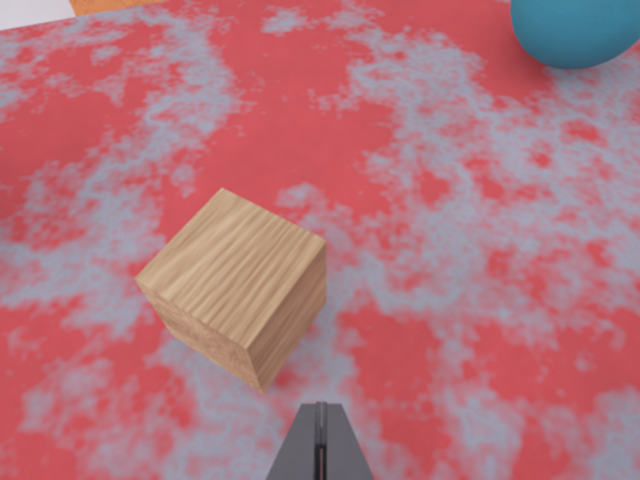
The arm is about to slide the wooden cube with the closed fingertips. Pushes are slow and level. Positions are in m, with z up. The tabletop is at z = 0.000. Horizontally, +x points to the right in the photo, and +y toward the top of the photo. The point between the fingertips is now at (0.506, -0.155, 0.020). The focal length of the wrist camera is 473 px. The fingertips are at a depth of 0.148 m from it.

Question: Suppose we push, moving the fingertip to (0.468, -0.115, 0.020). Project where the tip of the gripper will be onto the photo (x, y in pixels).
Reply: (215, 305)

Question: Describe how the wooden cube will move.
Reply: It slides, and turns clockwise by about 40° (seen from above).

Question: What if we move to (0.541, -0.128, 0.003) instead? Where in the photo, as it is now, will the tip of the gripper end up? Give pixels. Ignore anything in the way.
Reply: (416, 355)
